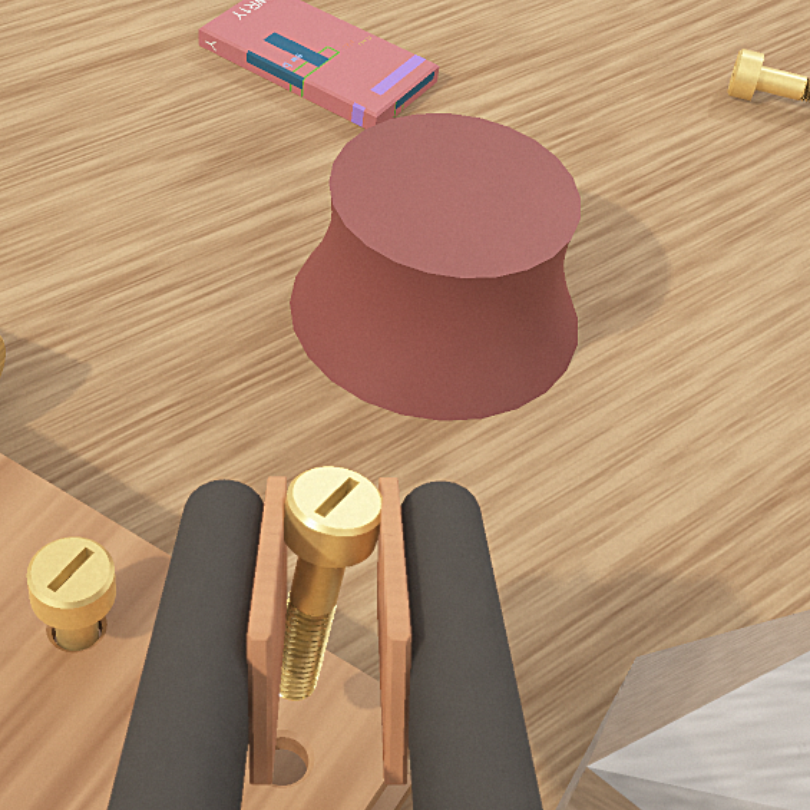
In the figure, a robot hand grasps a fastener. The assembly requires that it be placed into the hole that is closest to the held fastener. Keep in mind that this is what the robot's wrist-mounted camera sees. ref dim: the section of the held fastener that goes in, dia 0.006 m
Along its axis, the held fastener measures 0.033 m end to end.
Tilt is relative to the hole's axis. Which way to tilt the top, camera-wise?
Toward the camera.

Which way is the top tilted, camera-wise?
Away from the camera.

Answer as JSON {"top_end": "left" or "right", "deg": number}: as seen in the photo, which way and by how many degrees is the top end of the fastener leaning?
{"top_end": "right", "deg": 5}

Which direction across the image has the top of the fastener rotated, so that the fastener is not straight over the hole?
Right

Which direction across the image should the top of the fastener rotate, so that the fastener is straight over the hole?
Left

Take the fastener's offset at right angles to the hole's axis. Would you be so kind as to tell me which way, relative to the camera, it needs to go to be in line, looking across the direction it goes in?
Toward the camera
